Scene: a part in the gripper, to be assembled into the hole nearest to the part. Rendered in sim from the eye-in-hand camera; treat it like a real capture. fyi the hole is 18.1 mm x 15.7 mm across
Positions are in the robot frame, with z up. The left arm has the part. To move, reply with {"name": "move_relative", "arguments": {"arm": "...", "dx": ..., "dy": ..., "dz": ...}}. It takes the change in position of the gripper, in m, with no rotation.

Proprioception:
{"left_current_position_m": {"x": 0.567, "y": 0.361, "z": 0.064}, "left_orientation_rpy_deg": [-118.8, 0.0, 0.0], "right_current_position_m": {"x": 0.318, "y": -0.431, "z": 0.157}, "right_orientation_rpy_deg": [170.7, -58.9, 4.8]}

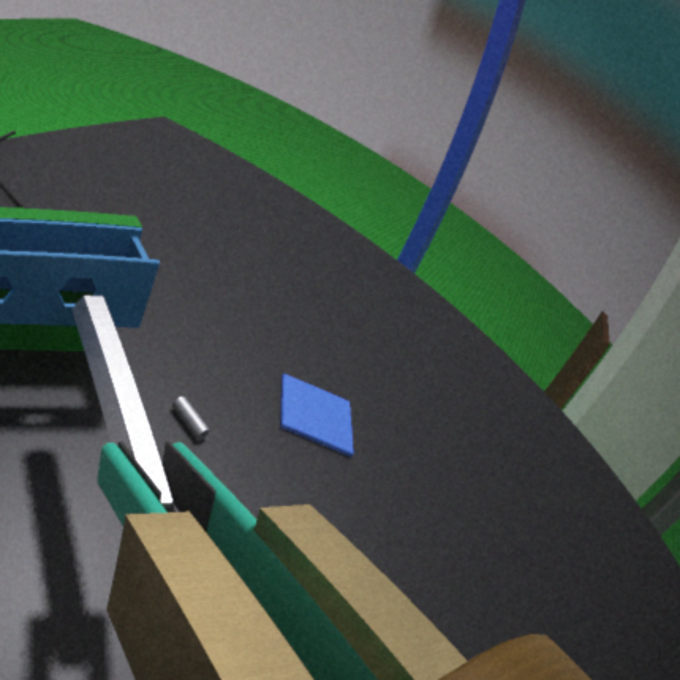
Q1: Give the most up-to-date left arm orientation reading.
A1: [-118.8, 0.0, 0.0]
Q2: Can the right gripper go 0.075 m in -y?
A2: {"name": "move_relative", "arguments": {"arm": "right", "dx": 0.000, "dy": -0.075, "dz": 0.000}}
